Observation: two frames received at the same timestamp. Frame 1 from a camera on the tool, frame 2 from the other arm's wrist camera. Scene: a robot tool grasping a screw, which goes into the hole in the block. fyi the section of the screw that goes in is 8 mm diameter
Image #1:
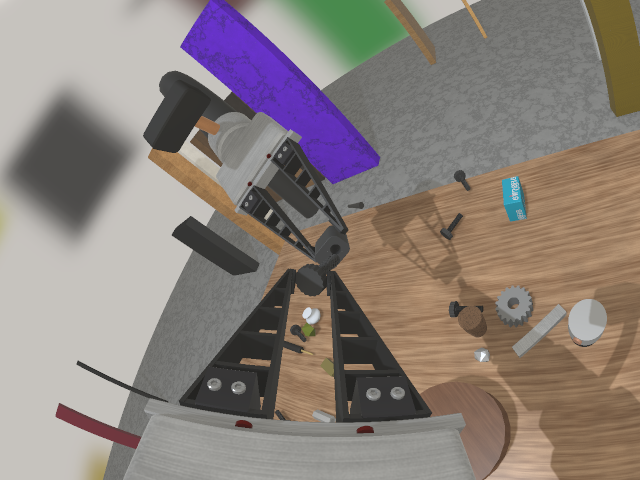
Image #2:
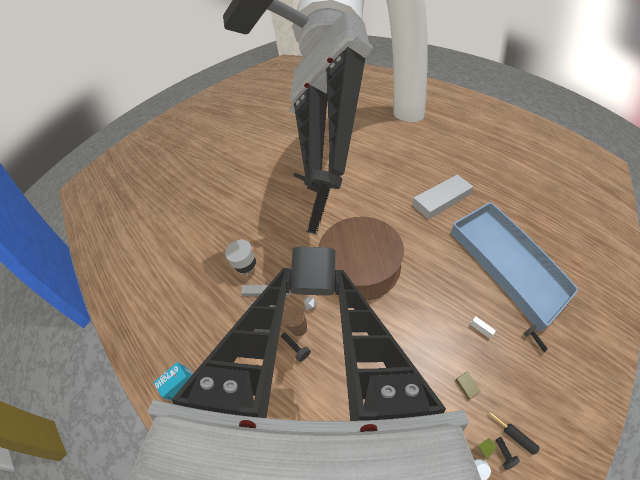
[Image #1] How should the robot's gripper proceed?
Swing the screw's rear end 25 degrees right and 6 degrees to the far side, pivoting on its tip. Shift the screw 1.4 mm right and 1.5 mm to the near side. Then slide it straight in.
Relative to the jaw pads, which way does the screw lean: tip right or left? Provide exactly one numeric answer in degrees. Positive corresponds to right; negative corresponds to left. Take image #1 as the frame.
+26
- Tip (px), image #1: (334, 258)
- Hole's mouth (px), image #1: (335, 249)
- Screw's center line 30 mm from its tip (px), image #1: (315, 276)
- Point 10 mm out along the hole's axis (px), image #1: (336, 255)
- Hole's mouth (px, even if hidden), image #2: (307, 252)
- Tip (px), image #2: (311, 233)
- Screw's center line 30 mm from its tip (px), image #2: (324, 188)
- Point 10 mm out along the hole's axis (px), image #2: (308, 237)
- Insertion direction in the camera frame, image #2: [-0.03, 0.92, -0.38]
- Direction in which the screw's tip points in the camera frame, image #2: [-0.27, 0.96, -0.01]
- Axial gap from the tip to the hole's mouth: 12.8 mm
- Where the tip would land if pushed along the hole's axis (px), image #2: (310, 252)
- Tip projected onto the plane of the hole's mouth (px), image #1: (333, 251)
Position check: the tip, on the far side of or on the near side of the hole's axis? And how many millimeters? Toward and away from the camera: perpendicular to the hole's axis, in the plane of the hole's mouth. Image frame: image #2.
Far side, 0.1 mm
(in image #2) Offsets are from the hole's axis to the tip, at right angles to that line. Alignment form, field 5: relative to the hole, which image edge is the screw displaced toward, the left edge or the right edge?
Right edge
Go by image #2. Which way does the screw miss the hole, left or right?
right
